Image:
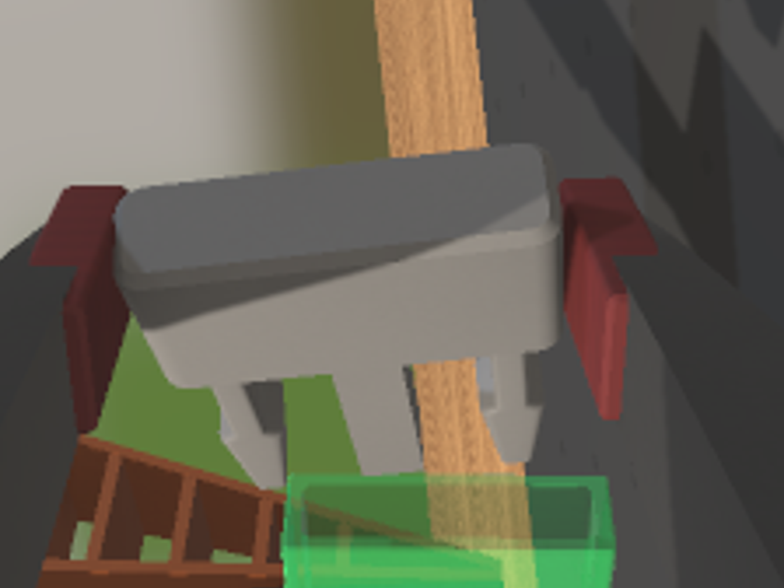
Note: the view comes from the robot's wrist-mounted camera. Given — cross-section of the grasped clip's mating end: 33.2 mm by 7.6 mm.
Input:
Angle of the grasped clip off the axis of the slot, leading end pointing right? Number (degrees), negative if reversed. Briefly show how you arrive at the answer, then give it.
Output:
Leading end at (392, 444)
30 mm back along its center line: (354, 297)
If it were straight, that would be at (388, 224)
The difference has a component of 31.4 px left
At about 10.8 px/mm, that's 31.4 / 10.8 = 2.9 mm
Its tail end leans asin(2.9 / 30) = 6° that way, so its leading end points right
So: +6
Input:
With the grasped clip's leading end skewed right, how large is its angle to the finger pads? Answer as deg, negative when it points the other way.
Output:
+7
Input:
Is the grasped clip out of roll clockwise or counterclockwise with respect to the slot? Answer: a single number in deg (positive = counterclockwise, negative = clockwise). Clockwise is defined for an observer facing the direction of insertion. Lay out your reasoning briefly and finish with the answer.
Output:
Across its leading end, its midline runs from (257, 458) to (528, 430)
Matched to the slot, that would run from (257, 451) to (529, 437)
So it's rolled about 4° counterclockwise
So: +4
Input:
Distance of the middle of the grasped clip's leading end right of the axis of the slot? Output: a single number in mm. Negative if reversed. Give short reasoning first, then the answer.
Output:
Leading end at (392, 444), slot at (448, 510)
Gap along the axis ≈ 11.1 mm
Pushed straight in, it lands at (393, 511)
Its miss has a component of 55.0 px left
Scale that way ≈ 8.73 px/mm
Offset = 55.0 / 8.73 = 6.3 mm
So: -6.3
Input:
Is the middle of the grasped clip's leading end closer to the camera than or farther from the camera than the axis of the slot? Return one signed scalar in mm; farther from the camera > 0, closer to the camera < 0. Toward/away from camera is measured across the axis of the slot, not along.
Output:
-0.1
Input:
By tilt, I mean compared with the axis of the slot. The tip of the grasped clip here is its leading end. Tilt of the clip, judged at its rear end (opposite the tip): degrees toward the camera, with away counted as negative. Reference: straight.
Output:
17°
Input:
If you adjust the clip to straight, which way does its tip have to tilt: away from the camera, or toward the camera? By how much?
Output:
Toward the camera, 17 degrees
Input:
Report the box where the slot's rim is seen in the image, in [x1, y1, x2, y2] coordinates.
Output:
[299, 483, 598, 538]
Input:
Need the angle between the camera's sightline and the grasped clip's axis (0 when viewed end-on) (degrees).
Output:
27 degrees
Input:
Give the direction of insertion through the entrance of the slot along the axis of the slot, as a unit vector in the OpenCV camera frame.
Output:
[0.00, 0.74, 0.68]
